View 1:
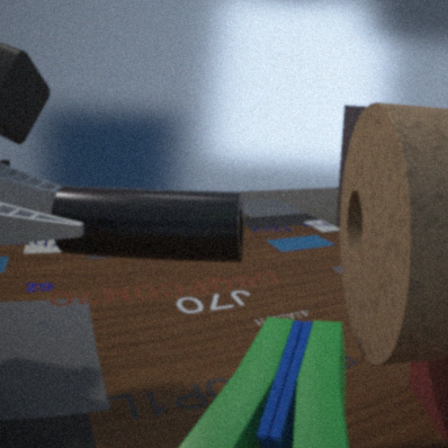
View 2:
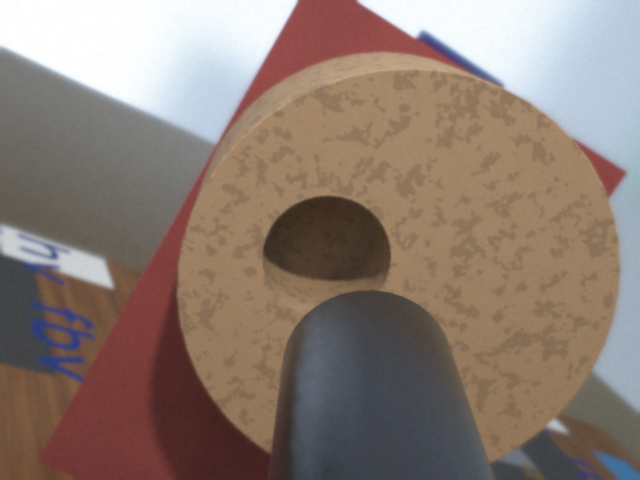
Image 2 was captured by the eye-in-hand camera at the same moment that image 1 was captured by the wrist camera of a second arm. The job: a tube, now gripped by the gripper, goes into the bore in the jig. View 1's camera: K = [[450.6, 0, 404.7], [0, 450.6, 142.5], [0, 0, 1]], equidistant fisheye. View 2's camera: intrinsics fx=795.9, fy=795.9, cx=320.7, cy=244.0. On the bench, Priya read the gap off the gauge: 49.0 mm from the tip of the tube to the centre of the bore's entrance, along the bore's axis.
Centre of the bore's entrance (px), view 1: [354, 223]
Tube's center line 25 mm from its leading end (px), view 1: [182, 225]
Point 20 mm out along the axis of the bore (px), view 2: [333, 289]
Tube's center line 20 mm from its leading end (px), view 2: [373, 431]
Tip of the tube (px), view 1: [241, 227]

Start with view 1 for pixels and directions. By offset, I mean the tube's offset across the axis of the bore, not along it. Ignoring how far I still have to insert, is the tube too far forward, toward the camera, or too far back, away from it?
It's too far forward.
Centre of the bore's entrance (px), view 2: [326, 258]
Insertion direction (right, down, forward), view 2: [-0.06, -0.30, 0.95]

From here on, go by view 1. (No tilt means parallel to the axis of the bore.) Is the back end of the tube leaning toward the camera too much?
No
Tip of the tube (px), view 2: [367, 369]
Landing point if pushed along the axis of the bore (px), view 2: [342, 273]

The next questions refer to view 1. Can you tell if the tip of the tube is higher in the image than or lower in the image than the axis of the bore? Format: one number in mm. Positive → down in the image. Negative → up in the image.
3

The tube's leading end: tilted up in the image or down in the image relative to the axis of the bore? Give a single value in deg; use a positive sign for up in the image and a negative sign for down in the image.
1
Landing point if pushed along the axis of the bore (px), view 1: [356, 229]
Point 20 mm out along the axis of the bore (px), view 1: [308, 222]

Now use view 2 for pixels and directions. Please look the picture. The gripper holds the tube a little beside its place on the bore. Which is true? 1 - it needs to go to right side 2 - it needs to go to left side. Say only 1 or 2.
2

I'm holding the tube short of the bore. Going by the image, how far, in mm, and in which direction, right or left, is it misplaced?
3 mm, right
